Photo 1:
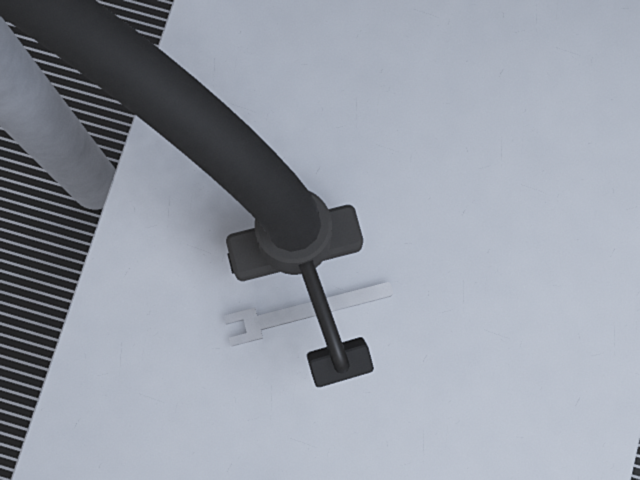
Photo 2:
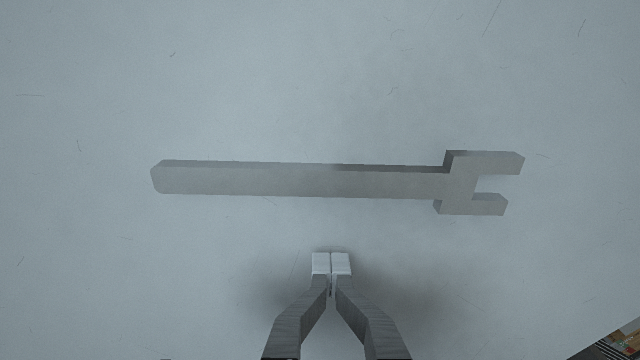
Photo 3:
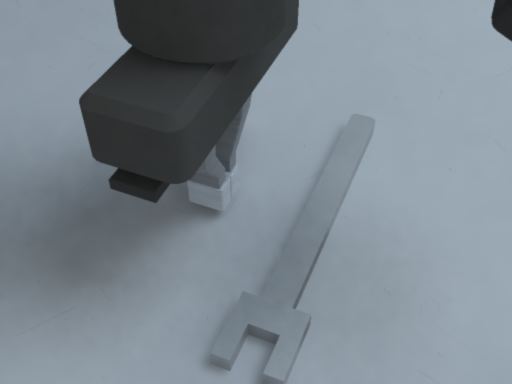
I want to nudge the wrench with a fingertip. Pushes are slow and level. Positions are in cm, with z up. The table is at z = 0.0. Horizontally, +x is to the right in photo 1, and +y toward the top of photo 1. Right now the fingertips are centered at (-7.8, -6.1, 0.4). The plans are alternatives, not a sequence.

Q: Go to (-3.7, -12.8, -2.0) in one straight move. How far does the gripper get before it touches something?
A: About 1.5 cm

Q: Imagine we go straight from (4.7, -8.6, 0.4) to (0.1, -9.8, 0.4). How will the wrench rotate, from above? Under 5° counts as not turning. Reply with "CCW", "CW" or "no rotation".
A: no rotation

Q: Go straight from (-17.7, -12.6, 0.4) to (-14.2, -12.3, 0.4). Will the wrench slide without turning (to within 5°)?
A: Yes.

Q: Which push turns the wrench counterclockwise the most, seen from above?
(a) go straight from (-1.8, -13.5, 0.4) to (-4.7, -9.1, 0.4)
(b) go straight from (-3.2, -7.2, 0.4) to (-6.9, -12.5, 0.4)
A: (a)

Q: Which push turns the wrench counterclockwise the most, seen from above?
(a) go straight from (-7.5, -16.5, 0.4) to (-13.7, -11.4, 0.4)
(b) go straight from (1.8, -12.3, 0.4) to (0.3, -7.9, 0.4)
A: (b)
